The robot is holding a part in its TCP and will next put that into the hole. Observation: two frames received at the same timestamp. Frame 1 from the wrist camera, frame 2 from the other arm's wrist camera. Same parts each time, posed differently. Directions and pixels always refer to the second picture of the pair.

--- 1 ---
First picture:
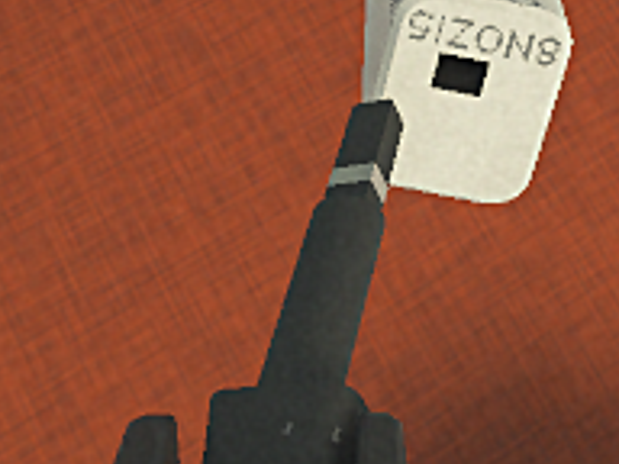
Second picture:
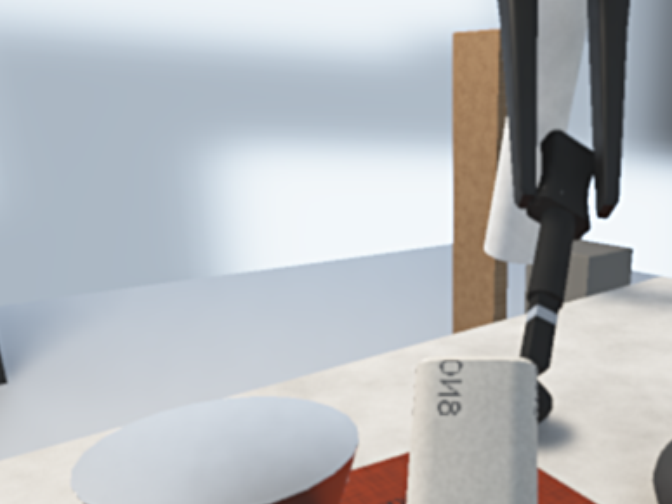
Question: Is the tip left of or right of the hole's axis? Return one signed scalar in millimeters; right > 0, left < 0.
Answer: +7
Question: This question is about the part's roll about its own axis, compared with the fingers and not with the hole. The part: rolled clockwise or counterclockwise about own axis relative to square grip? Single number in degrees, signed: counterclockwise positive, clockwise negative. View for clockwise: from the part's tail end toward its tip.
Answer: +21
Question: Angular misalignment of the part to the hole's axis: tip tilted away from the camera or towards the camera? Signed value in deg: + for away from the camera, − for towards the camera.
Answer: -14
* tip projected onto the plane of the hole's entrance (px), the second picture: [533, 380]
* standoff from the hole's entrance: 2 mm

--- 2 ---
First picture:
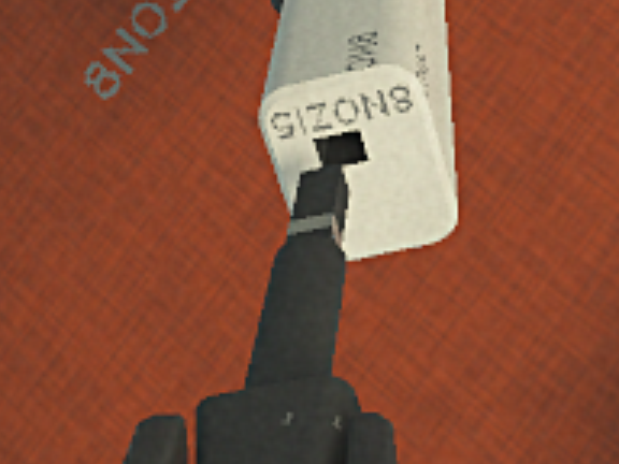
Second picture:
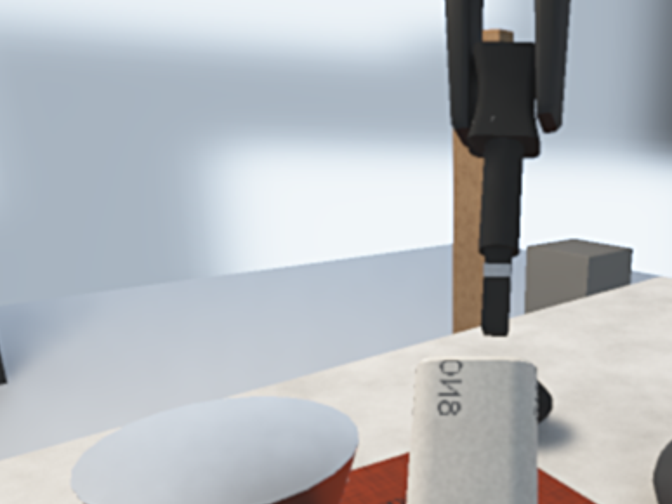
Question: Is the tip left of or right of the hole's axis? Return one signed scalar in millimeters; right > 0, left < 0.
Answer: +1
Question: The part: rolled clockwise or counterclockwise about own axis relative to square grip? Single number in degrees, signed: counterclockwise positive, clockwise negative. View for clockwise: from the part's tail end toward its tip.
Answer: +14
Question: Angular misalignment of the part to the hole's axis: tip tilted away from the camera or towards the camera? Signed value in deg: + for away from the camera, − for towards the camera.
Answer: +3
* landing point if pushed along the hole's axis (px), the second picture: [493, 370]
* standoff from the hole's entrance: 5 mm

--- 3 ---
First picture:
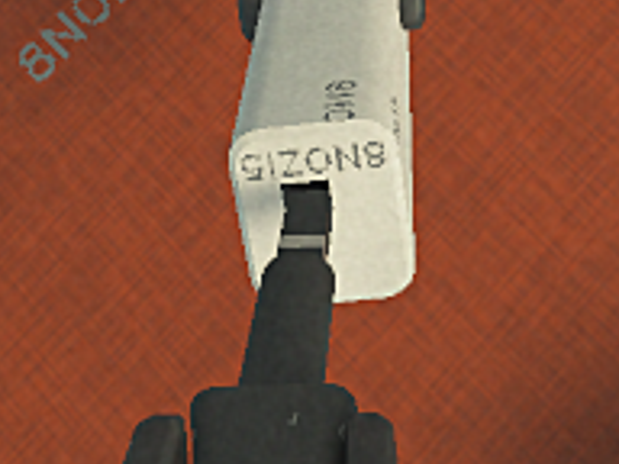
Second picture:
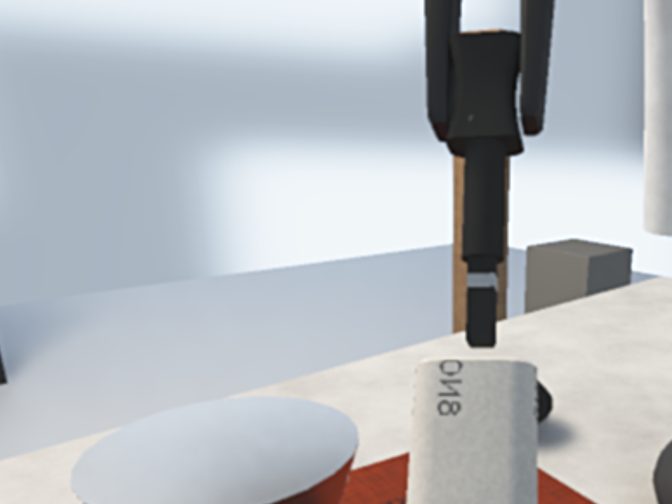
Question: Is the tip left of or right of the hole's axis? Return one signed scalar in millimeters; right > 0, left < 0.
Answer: -1
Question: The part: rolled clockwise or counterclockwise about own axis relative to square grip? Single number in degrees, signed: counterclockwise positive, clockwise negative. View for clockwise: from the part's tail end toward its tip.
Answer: +2
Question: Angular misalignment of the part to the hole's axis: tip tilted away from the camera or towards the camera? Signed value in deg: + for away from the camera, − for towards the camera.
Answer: +7
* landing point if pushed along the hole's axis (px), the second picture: [480, 368]
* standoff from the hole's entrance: 3 mm

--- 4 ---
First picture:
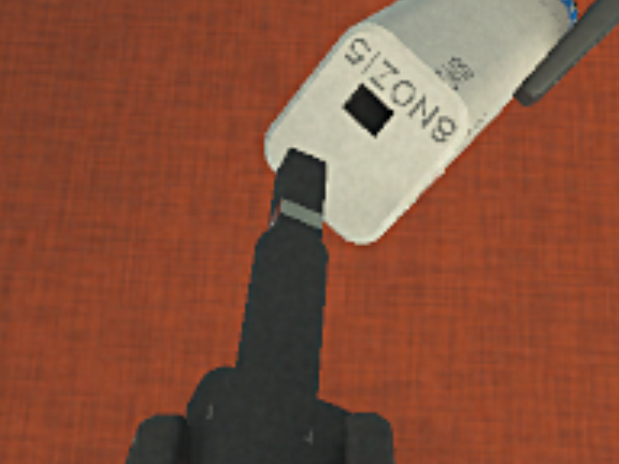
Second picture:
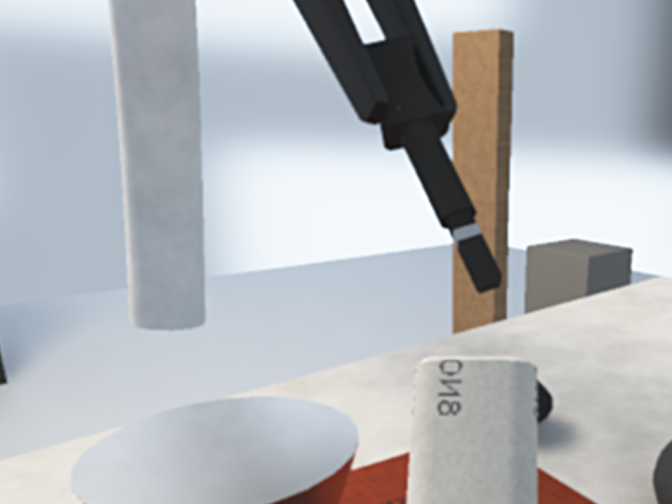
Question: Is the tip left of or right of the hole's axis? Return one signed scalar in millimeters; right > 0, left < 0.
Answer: 0
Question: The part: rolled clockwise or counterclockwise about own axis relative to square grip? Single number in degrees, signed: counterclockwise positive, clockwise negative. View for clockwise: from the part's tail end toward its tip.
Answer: -27
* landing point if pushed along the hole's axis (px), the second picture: [488, 375]
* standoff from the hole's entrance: 14 mm
